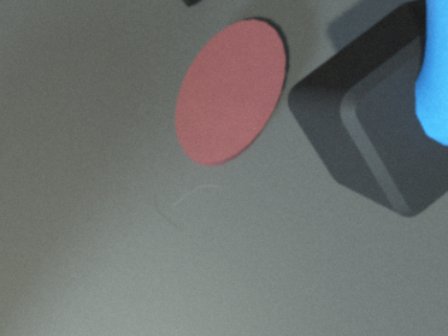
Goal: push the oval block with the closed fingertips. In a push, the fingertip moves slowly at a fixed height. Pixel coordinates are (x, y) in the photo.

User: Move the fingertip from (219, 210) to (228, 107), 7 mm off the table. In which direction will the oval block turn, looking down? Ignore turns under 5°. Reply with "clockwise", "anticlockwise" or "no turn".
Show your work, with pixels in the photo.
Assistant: In the photo, it goes mostly up.
The center of mass is at (230, 94).
The push's line passes through the center of mass.
Pushing up, through the center of mass, slides it with almost no turn.
Answer: no turn
